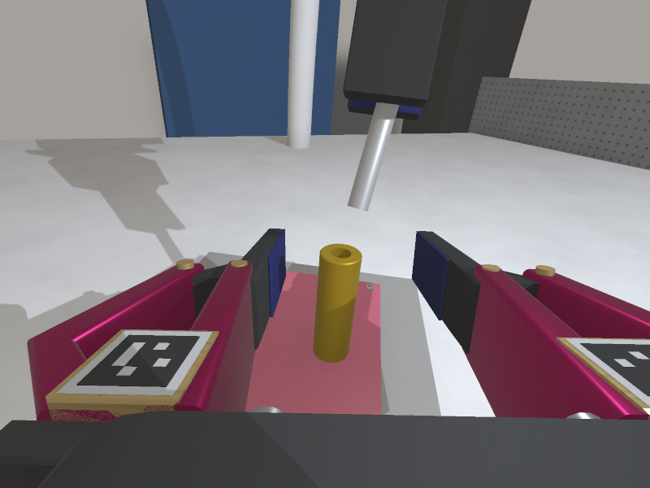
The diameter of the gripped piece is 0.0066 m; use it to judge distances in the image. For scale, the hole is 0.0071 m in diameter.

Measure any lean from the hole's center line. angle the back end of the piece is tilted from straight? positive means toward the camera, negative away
-19°
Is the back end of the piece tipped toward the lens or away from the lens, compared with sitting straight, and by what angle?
Away from the lens, 19°
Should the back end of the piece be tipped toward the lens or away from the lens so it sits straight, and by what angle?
Toward the lens, 19°
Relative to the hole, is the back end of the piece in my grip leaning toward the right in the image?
Yes
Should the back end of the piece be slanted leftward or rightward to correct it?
It should be slanted leftward.
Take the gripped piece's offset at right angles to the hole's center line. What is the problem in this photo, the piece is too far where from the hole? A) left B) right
B
